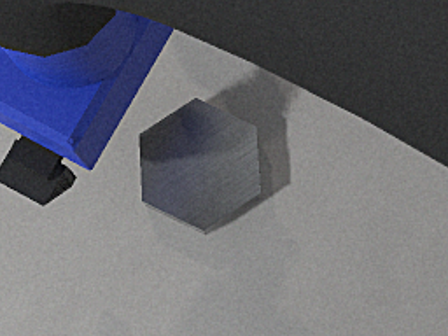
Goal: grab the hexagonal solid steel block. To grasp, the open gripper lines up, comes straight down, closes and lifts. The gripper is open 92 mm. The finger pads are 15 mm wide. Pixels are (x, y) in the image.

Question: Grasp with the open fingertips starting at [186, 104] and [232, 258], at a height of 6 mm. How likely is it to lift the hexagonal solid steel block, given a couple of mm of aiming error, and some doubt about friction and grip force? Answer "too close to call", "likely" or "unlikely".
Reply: too close to call
